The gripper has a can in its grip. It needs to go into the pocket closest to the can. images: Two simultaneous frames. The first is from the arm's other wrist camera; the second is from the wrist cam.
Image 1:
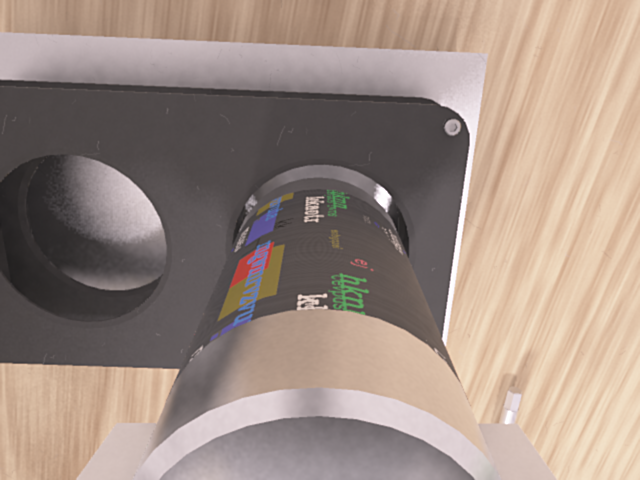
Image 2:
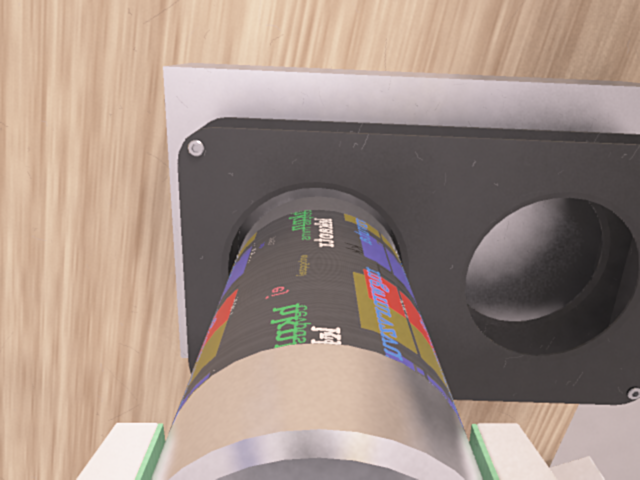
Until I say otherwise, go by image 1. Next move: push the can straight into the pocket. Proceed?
Yes. It's lined up and straight, so push it straight in.
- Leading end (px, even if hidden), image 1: [318, 255]
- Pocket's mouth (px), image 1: [320, 253]
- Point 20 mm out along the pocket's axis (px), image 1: [321, 282]
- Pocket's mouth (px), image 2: [315, 273]
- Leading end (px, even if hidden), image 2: [318, 272]
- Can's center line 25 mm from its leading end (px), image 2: [317, 313]
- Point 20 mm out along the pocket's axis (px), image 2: [314, 305]
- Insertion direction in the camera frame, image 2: [0.00, -0.35, 0.94]
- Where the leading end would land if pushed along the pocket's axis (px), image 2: [318, 271]
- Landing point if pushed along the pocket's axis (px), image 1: [318, 255]
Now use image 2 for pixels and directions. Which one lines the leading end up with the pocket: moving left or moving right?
Left
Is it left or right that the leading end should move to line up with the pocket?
Left
